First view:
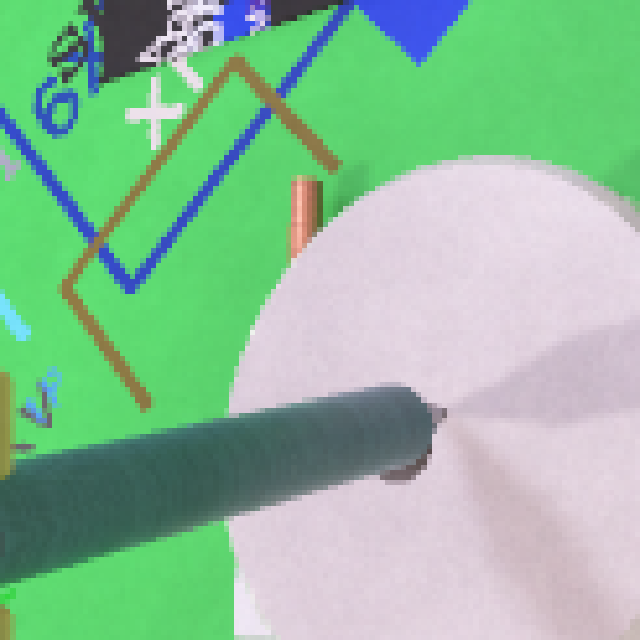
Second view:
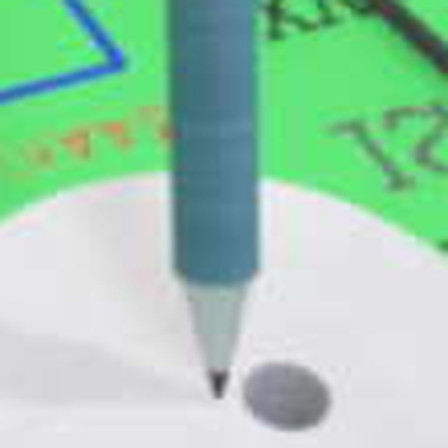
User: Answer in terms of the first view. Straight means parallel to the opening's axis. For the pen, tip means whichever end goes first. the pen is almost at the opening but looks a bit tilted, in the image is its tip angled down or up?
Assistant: its tip is angled up.
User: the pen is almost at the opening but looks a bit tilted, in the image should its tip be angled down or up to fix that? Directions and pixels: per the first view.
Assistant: its tip should be angled down.
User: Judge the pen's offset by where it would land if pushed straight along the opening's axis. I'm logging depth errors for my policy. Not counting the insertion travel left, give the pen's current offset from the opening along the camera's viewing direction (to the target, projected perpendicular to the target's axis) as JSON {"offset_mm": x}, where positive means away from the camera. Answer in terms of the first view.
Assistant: {"offset_mm": -5.5}
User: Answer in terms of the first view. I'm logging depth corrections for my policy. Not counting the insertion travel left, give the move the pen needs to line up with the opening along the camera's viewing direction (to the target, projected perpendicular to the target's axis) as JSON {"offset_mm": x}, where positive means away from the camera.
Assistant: {"offset_mm": 5.5}
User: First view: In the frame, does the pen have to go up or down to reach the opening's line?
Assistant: It has to go down in the frame.
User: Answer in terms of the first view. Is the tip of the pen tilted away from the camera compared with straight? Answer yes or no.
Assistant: yes
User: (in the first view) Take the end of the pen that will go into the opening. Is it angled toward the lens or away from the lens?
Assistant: Away from the lens
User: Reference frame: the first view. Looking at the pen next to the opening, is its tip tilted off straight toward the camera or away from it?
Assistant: Its tip is tilted off away from the camera.
